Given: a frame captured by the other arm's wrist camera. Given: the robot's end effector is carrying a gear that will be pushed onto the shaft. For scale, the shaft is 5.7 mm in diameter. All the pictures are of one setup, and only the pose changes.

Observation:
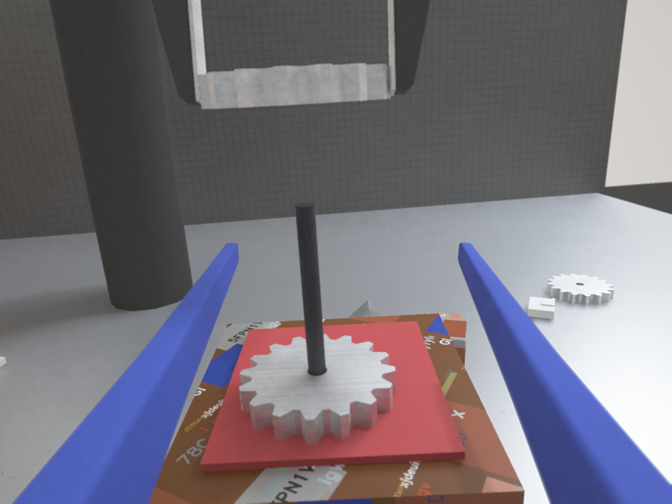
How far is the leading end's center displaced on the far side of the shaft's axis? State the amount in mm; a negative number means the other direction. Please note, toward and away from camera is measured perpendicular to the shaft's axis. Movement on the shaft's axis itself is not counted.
0

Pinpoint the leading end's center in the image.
[297, 103]

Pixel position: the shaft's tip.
[304, 204]

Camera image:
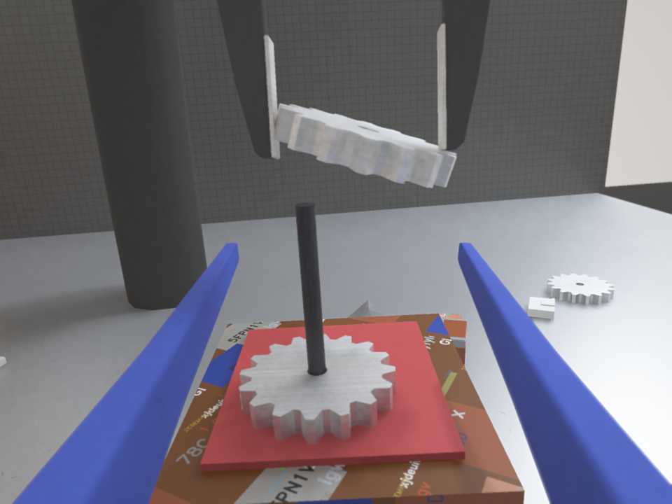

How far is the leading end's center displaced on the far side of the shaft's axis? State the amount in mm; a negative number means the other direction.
0

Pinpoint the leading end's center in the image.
[360, 158]

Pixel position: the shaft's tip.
[304, 204]

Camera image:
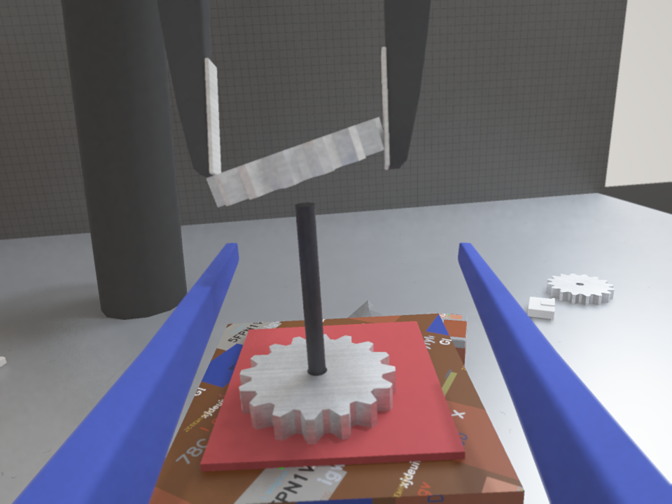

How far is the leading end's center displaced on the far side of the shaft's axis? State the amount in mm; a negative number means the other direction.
0

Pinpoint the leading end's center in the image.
[302, 175]

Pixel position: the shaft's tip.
[304, 204]
